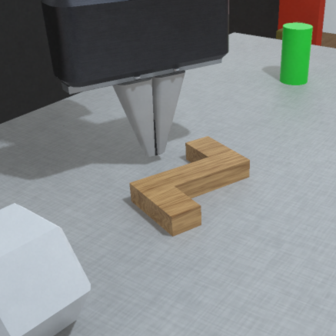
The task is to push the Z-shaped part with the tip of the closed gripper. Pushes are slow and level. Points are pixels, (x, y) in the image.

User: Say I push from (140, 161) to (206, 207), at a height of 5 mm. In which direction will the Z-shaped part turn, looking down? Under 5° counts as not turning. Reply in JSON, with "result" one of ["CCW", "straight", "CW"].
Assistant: {"result": "CCW"}
